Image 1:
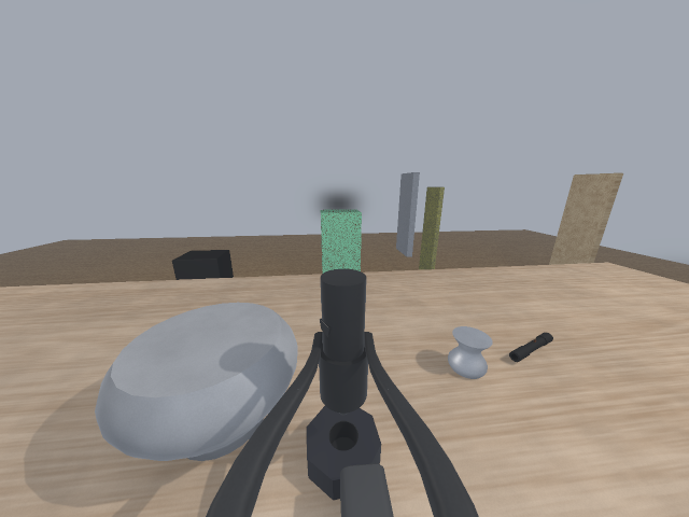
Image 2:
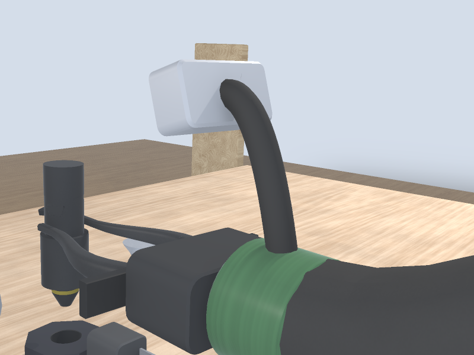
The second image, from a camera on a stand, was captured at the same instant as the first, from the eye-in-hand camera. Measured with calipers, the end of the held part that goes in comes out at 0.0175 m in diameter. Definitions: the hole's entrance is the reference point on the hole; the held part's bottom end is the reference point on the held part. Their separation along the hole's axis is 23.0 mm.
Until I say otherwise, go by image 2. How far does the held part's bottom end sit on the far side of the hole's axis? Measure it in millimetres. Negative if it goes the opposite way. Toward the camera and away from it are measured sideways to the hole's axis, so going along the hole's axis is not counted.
0

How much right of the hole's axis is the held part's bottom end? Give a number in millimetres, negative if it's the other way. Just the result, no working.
0
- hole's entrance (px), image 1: [343, 434]
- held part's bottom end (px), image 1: [343, 410]
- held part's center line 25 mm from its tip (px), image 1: [343, 380]
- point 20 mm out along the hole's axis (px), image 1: [343, 413]
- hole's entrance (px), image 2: [66, 336]
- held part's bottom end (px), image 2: [65, 304]
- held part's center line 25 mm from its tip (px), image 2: [65, 269]
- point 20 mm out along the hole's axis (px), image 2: [65, 308]
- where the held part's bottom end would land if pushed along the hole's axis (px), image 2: [66, 336]
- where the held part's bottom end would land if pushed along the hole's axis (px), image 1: [343, 435]

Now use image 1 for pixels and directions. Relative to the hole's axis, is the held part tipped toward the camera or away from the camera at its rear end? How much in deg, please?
0°
